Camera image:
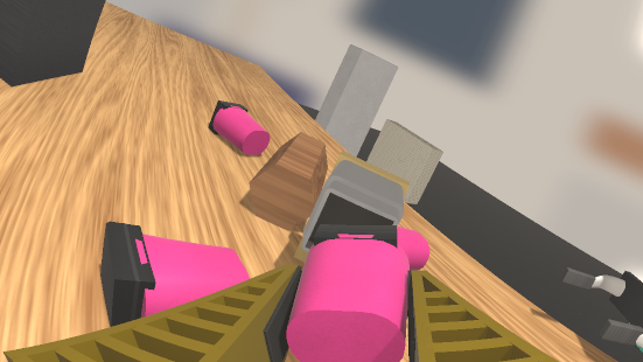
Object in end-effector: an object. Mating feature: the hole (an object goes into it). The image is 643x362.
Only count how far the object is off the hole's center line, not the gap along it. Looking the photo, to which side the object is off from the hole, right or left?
Right
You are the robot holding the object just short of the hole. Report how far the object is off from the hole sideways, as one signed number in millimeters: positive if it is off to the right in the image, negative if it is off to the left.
+6 mm
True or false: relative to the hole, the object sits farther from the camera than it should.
True
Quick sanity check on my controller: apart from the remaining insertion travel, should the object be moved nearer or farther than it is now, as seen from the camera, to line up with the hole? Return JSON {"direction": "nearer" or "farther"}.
{"direction": "nearer"}
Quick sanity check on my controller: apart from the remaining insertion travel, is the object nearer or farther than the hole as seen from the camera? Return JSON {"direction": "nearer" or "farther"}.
{"direction": "farther"}
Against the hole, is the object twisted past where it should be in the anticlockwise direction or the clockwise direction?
anticlockwise
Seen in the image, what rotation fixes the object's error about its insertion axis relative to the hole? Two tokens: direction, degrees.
clockwise 25.3
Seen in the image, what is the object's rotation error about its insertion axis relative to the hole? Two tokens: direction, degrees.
anticlockwise 25.3
